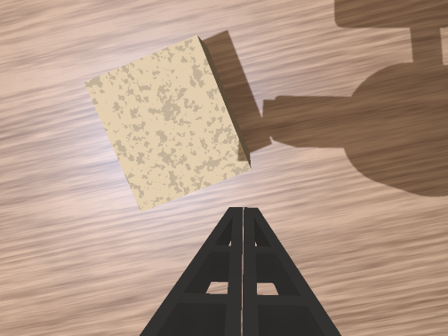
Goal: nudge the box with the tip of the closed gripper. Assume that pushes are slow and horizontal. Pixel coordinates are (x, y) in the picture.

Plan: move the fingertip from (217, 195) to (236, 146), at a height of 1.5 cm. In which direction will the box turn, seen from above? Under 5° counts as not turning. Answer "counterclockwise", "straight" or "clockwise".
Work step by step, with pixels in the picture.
In the picture, it goes mostly up.
The center of mass is at (176, 122). Projected to the push's height, it's at (180, 120).
The push's line passes right of the center of mass.
Pushing up, right of the center of mass, turns it counterclockwise.
Answer: counterclockwise
